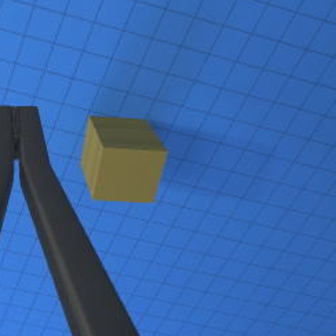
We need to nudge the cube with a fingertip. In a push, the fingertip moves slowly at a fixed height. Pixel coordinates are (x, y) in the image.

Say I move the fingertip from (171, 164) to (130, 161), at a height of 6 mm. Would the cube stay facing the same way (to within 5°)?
No
